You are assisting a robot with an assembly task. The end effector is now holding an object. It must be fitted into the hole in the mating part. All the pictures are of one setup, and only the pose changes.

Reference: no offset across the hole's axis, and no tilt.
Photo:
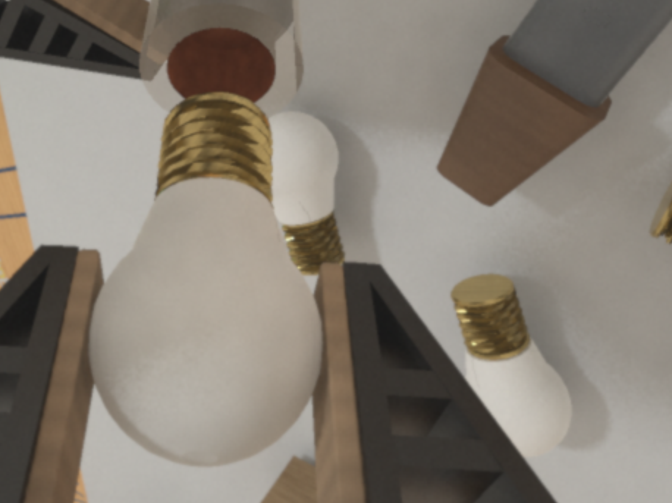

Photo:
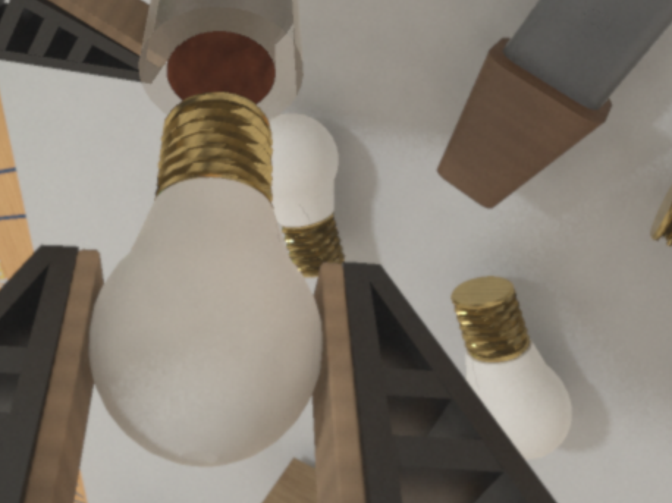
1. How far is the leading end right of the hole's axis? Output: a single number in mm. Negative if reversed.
0.0
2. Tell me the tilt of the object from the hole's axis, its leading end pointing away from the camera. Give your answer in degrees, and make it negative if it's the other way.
0
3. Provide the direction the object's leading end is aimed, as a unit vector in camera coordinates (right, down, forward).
[0.04, -0.71, 0.70]

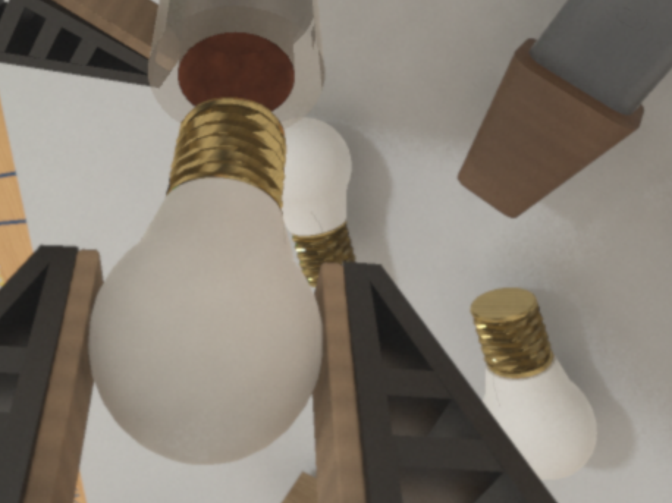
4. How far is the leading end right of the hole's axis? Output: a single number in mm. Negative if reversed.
-0.1
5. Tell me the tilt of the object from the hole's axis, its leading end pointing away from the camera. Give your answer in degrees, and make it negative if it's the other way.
3
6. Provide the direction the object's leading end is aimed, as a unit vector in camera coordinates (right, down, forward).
[0.11, -0.68, 0.73]

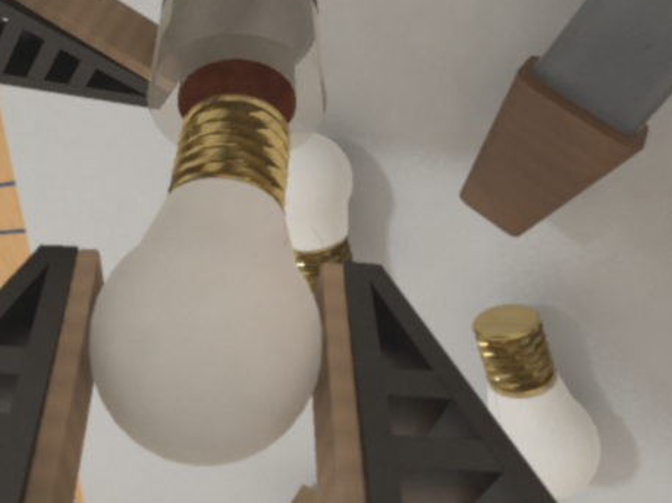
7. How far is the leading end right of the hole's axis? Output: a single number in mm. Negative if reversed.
0.1
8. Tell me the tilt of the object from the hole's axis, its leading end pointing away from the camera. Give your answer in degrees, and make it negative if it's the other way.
0
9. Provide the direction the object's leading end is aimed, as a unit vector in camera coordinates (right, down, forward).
[0.13, -0.71, 0.70]

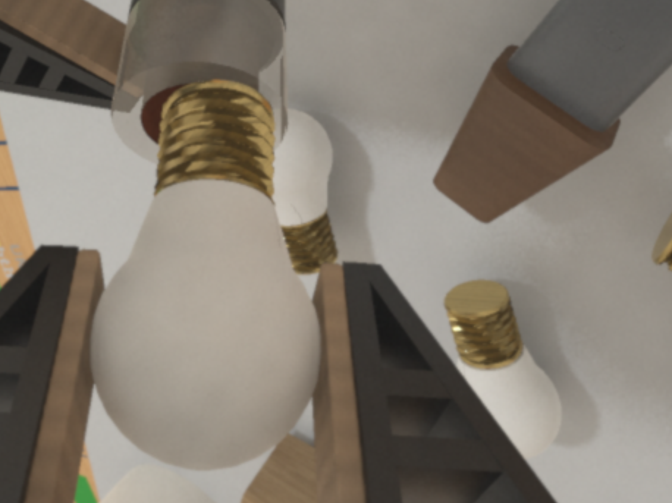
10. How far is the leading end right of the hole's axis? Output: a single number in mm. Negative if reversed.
2.4
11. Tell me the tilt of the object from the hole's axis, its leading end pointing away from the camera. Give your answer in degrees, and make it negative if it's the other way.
-2
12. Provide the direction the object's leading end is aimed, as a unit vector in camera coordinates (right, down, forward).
[0.05, -0.81, 0.59]

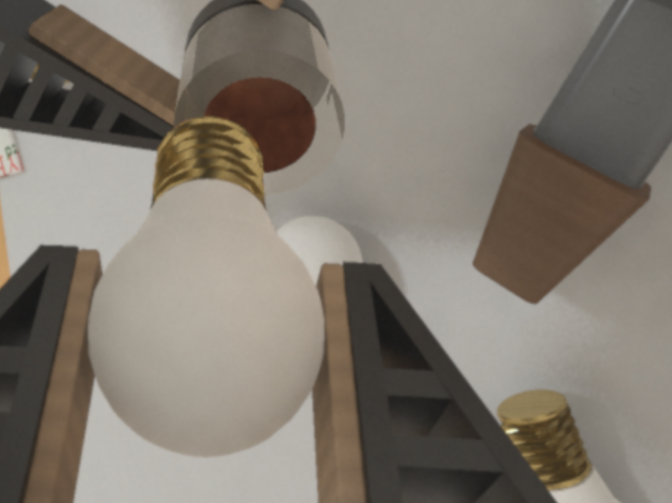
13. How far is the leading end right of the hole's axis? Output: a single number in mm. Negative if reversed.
-6.5
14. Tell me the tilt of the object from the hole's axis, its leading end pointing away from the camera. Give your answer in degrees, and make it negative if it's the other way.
0
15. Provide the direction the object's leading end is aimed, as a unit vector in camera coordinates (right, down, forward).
[0.00, -0.53, 0.85]

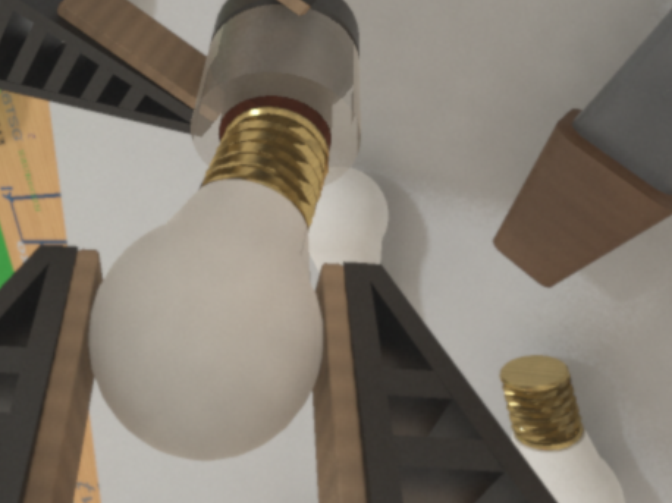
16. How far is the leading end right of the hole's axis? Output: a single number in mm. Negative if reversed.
0.6
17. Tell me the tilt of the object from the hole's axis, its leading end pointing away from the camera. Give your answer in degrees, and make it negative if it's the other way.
3
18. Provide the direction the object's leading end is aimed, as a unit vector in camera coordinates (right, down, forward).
[0.31, -0.61, 0.73]

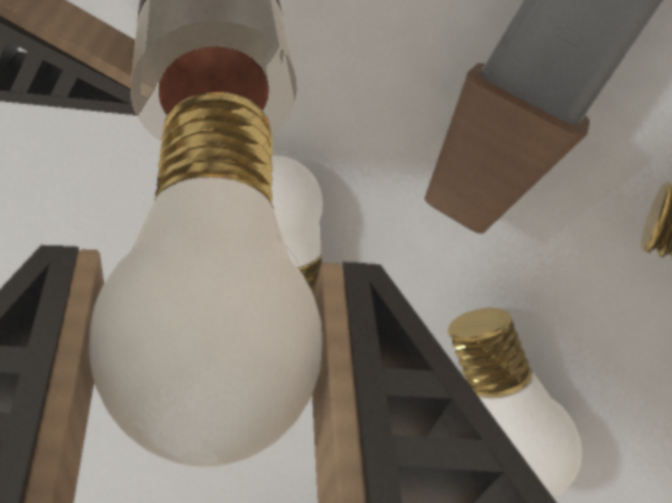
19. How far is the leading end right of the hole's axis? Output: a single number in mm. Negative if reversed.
0.3
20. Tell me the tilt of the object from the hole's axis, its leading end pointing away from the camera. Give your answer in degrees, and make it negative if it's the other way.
-6
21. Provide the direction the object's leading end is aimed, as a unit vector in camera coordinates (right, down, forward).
[0.04, -0.71, 0.70]
